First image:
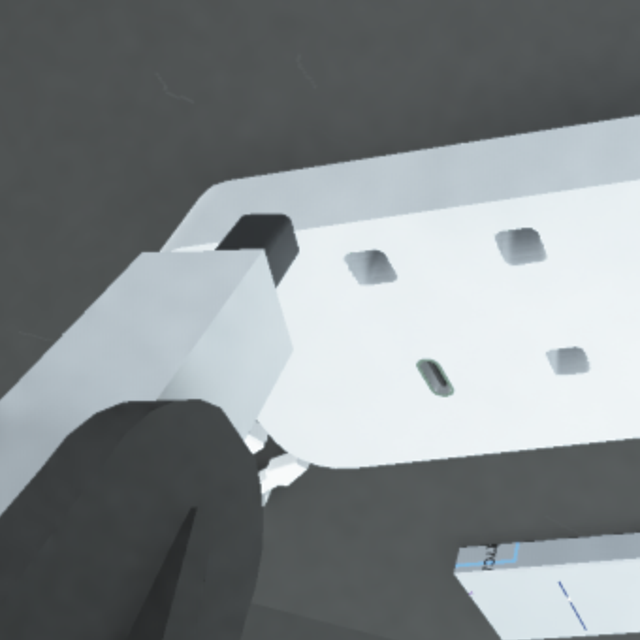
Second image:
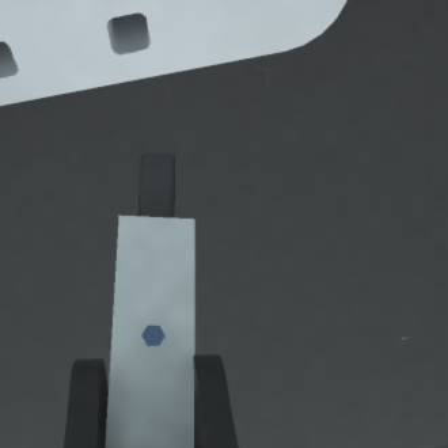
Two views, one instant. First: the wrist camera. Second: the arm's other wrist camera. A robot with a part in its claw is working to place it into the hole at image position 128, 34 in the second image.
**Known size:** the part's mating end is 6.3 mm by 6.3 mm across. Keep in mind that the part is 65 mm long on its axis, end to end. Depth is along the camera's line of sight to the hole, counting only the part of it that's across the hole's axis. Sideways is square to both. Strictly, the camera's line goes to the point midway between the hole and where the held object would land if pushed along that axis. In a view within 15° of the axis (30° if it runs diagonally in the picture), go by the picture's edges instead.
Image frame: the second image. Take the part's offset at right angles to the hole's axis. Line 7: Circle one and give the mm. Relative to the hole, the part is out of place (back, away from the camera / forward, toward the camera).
Back, away from the camera, 17 mm

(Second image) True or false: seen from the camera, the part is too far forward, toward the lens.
False

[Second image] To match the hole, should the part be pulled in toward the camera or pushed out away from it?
Pulled in

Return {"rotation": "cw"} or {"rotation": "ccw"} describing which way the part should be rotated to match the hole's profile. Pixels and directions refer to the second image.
{"rotation": "ccw"}

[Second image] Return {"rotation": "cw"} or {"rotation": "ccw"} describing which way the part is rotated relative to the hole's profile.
{"rotation": "cw"}

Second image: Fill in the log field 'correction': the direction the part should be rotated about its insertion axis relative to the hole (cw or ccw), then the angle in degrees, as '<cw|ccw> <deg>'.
ccw 12

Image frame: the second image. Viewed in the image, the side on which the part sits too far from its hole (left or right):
Right

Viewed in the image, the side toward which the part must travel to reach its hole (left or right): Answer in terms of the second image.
Left

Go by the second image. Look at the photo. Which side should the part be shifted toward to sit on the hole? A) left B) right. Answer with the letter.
A

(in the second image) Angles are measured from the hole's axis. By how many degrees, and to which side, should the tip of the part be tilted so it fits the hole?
6° to the left

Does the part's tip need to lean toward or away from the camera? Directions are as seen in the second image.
It needs to lean away from the camera.

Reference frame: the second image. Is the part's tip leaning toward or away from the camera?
It's leaning toward the camera.

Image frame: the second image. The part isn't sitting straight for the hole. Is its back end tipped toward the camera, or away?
Away
